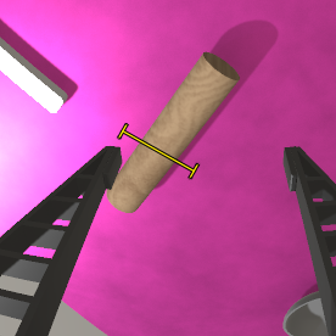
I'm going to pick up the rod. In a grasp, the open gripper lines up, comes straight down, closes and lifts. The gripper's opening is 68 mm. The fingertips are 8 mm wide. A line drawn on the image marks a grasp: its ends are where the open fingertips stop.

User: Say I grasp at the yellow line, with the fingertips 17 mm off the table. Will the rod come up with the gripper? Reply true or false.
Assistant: true
